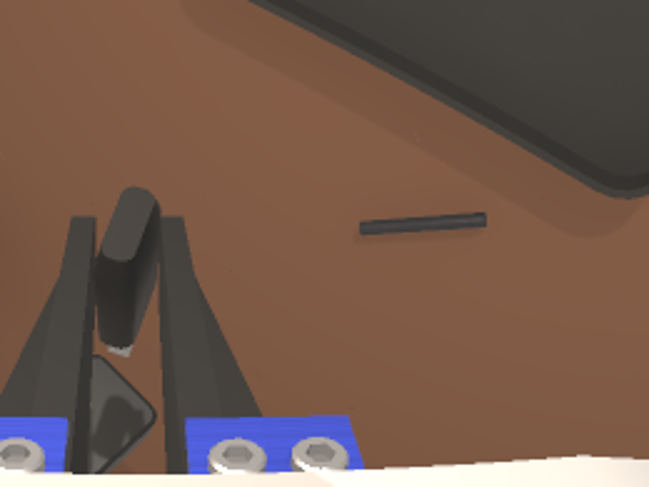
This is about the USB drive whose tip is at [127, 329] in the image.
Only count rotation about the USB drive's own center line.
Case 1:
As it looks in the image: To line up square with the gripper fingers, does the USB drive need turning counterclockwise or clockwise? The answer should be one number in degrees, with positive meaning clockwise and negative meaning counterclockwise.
-19
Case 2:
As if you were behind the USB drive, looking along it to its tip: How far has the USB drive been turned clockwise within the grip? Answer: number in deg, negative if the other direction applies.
19
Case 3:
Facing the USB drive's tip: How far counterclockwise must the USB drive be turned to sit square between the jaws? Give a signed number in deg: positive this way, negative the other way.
-19
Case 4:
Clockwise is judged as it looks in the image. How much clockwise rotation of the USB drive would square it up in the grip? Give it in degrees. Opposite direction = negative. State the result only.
-19
